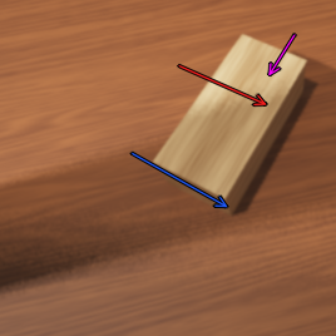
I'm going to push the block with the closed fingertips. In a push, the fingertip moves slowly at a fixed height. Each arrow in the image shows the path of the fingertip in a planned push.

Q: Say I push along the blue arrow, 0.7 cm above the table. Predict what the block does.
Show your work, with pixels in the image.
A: The push goes from (132, 153) to (226, 206).
In the image, it goes mostly right.
The center of mass is at (237, 122). Projected to the push's height, it's at (238, 128).
The push's line passes below the center of mass.
Pushing right, below the center of mass, turns it counterclockwise.
Answer: It slides, and turns counterclockwise by about 50° (seen from above).
